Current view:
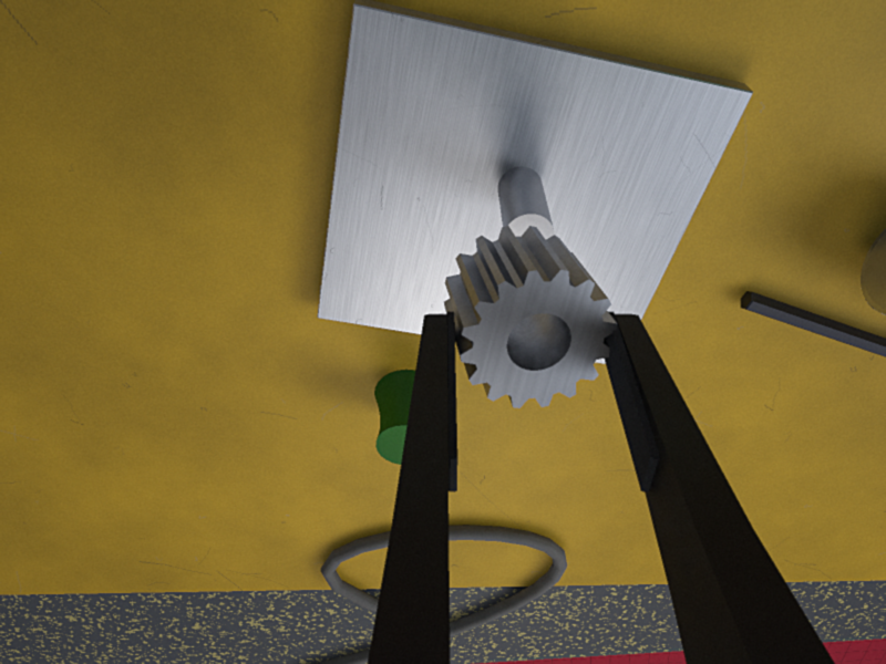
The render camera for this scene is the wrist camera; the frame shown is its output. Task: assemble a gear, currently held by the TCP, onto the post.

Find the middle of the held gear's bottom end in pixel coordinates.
(512, 291)
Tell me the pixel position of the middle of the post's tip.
(529, 236)
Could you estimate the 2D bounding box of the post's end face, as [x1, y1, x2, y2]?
[504, 214, 554, 257]
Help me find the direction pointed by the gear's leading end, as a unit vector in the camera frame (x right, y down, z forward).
[-0.14, -0.49, 0.86]
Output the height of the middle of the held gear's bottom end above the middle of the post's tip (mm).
24
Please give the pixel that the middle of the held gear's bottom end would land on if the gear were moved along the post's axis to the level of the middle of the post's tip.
(504, 233)
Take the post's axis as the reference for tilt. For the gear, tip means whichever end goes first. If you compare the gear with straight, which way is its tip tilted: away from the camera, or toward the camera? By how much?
Away from the camera, 7 degrees
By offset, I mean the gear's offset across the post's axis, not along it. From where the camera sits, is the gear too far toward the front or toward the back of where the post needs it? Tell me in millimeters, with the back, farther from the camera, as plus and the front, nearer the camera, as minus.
-2 mm
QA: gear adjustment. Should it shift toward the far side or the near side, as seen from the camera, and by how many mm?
Far side, 2 mm
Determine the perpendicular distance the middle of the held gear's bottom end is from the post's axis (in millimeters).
6
